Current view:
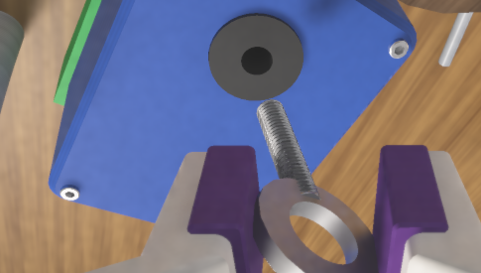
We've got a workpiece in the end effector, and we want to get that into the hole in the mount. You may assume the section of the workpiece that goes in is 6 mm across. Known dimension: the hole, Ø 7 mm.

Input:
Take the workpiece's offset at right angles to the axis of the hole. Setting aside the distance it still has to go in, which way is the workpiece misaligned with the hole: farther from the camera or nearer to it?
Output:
Farther
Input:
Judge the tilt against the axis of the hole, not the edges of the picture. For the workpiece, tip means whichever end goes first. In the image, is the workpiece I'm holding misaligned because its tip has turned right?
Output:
No
